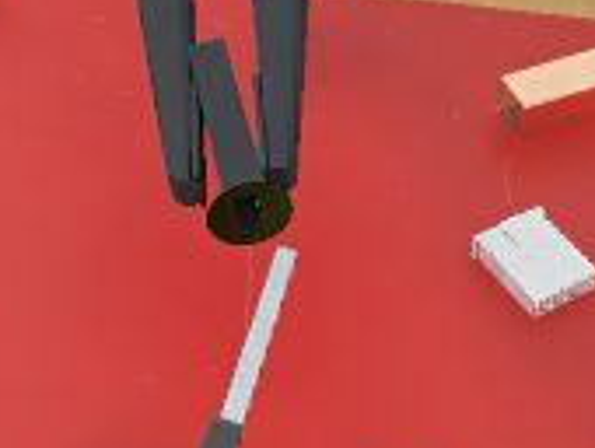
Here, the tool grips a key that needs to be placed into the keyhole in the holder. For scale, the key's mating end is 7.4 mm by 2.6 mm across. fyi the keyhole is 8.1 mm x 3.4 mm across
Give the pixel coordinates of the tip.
(287, 252)
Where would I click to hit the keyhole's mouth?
(249, 214)
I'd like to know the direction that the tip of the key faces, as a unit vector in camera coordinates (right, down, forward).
[0.33, -0.58, 0.74]
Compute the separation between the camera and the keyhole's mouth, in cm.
17.3 cm
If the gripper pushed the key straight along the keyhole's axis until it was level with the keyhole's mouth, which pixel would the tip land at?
(272, 200)
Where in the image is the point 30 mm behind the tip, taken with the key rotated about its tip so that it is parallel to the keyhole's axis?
(339, 432)
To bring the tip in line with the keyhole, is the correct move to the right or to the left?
Left
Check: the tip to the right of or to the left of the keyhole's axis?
Right
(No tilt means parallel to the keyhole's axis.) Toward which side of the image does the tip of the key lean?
Right
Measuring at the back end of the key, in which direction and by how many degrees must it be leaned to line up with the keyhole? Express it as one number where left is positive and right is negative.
-24°
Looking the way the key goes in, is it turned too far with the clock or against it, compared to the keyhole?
With it
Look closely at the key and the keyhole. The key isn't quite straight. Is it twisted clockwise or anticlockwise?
clockwise
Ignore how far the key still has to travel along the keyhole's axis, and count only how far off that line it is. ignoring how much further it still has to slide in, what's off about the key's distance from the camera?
it's too close
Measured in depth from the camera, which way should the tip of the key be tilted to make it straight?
Toward the camera
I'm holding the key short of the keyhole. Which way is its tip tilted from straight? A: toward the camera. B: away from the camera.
B
